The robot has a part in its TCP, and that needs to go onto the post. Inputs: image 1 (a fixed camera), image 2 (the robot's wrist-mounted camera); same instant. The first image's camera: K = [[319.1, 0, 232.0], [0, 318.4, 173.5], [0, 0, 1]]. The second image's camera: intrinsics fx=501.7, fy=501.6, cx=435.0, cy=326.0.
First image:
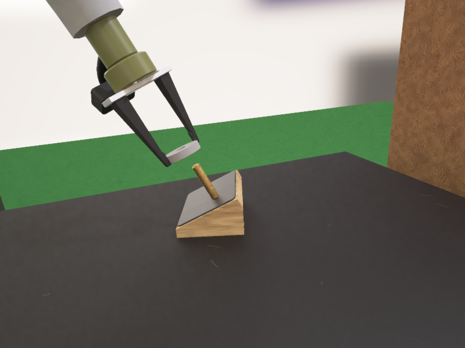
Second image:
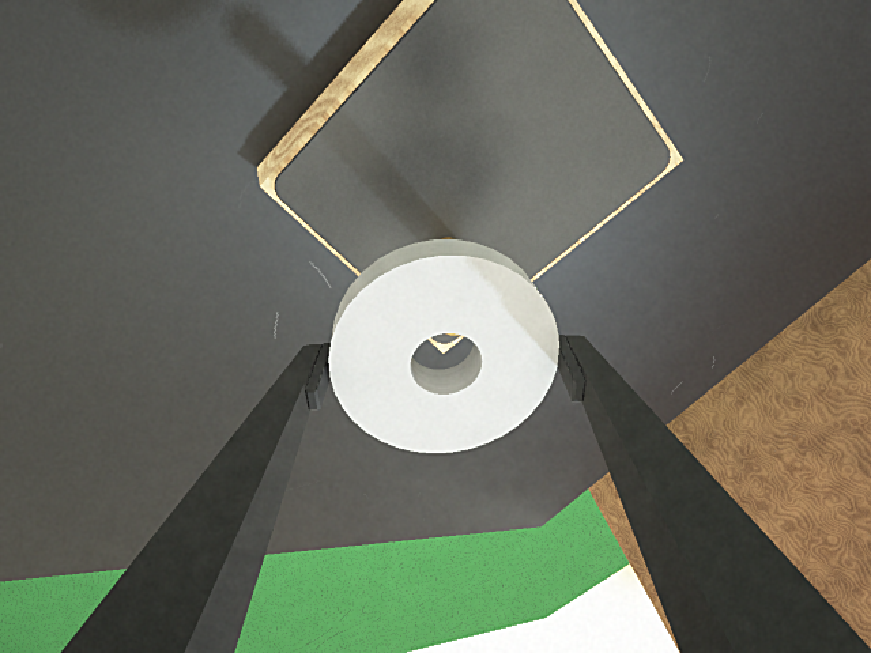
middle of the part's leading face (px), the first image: (184,155)
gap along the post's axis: 17.7 mm
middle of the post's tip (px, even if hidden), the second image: (455,320)
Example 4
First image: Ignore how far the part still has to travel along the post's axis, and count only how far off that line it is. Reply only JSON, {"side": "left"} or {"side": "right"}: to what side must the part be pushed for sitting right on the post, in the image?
{"side": "right"}
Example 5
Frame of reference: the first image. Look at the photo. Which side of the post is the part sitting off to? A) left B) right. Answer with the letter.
A
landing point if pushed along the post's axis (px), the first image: (191,167)
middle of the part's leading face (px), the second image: (441,341)
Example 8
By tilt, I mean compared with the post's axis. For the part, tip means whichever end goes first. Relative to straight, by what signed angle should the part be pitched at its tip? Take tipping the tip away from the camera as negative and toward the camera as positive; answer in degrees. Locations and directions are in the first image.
-3°
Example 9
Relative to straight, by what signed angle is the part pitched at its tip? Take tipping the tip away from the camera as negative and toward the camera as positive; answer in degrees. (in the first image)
+3°
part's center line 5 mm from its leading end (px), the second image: (443,353)
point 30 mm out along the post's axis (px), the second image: (462,388)
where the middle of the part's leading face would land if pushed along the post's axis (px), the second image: (439,306)
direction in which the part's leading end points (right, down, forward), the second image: [-0.10, -0.47, 0.88]
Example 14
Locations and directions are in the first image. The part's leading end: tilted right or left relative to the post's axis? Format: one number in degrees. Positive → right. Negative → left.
-4
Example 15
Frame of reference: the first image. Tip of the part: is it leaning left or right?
Left.
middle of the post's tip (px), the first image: (195,164)
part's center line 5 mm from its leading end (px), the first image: (182,152)
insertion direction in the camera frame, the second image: [-0.02, -0.47, 0.88]
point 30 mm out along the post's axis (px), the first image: (182,145)
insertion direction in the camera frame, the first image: [0.49, 0.82, 0.30]
